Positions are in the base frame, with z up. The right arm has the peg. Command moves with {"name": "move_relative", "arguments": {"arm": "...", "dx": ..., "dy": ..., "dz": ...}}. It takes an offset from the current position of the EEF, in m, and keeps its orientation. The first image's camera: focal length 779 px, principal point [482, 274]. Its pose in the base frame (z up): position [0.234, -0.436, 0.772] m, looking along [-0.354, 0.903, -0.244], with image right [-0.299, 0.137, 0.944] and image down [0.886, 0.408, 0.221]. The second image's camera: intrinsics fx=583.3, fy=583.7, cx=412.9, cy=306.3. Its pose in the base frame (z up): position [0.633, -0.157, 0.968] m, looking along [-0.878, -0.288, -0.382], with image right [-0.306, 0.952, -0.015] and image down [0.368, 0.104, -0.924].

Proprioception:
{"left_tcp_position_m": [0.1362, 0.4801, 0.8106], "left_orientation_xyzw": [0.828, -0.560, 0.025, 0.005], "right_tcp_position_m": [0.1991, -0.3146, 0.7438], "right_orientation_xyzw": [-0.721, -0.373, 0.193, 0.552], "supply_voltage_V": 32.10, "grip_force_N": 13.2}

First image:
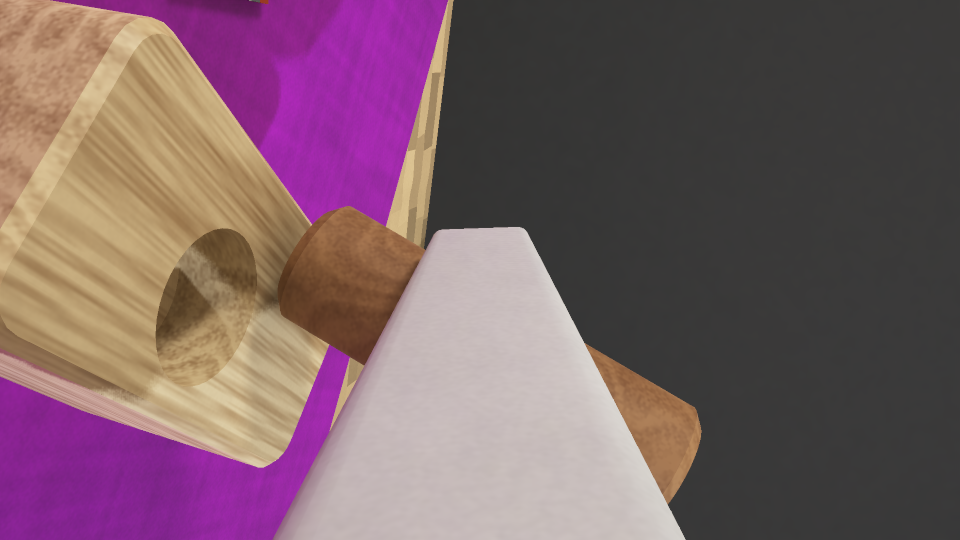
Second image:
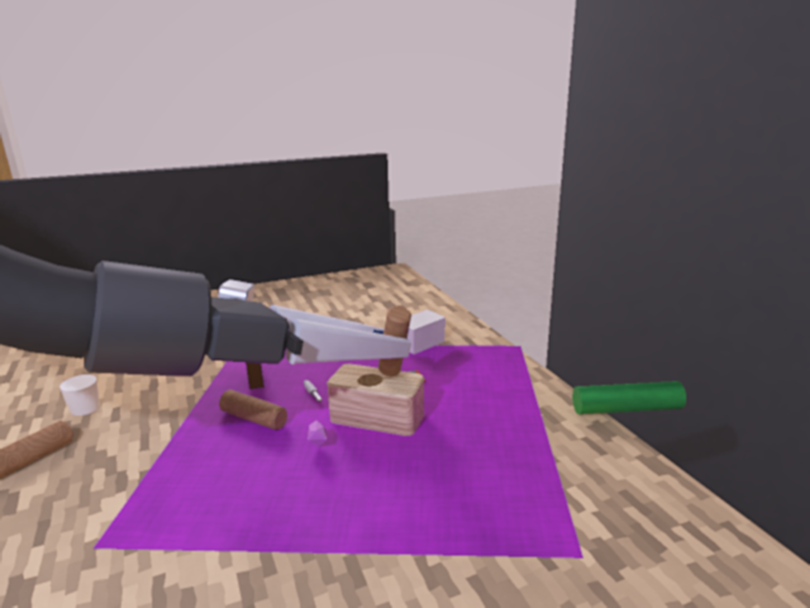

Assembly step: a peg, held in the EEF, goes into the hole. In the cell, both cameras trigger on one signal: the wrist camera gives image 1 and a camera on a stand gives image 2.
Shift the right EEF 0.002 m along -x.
{"name": "move_relative", "arguments": {"arm": "right", "dx": -0.0020, "dy": 0.0000, "dz": 0.0000}}
